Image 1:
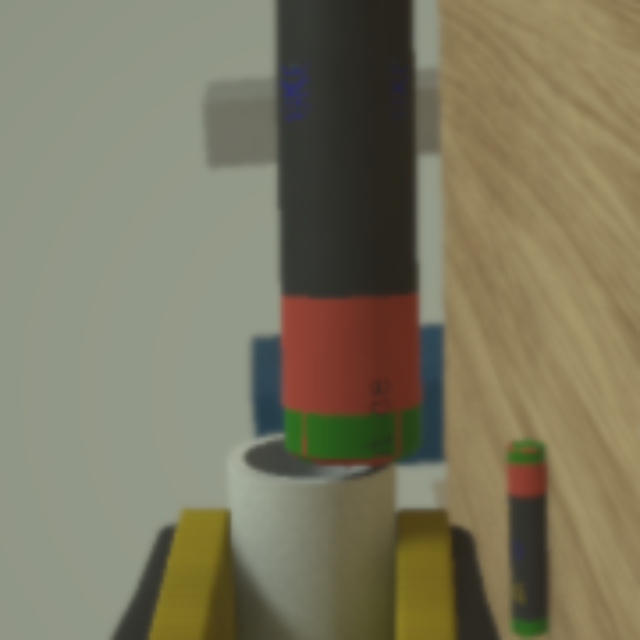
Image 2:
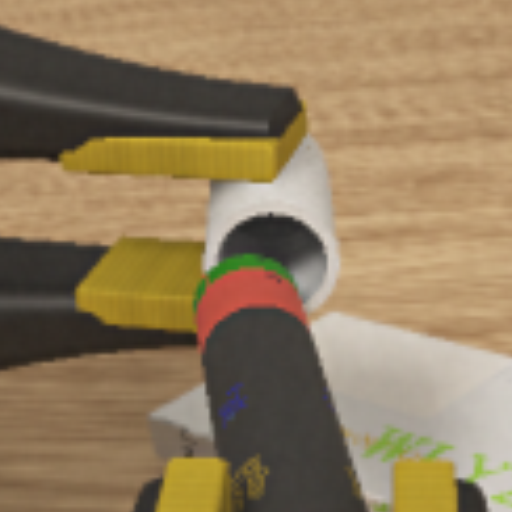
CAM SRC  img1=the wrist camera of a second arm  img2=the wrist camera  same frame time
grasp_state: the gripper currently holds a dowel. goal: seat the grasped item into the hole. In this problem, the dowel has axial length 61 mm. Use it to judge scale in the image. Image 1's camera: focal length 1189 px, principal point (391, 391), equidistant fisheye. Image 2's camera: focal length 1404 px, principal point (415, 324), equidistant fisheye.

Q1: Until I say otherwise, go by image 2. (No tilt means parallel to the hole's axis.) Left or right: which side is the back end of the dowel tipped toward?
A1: Right

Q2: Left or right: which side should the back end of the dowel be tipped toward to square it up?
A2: Left

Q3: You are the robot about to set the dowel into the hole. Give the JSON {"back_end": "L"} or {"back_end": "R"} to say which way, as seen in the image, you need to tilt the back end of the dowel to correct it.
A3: {"back_end": "L"}

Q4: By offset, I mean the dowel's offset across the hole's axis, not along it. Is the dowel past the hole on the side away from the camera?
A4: Yes

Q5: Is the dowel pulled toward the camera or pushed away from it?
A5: pushed

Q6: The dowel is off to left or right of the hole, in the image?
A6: Left
